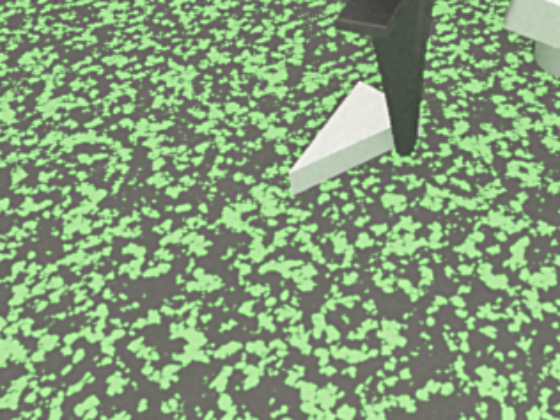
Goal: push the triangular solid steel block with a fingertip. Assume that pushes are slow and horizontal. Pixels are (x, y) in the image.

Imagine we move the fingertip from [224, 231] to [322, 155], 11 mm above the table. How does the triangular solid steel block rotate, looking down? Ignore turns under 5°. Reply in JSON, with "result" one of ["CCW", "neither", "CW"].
{"result": "neither"}
